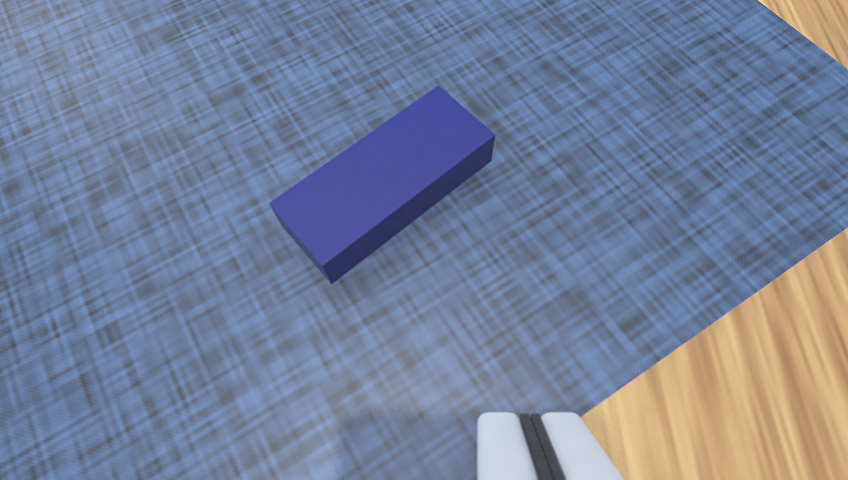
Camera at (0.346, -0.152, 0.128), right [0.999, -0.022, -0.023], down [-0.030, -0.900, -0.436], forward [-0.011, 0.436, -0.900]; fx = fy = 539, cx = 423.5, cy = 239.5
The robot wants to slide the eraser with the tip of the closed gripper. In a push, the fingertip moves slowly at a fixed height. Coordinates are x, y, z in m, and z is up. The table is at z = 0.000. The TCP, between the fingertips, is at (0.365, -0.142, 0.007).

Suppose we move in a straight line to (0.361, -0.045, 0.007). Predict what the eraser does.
It slides, and turns counterclockwise by about 30° (seen from above).

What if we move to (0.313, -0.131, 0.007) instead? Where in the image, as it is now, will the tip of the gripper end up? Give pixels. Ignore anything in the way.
(284, 398)

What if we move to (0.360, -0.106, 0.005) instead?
(491, 289)

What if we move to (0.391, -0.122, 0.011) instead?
(642, 341)

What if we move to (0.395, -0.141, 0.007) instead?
(673, 437)
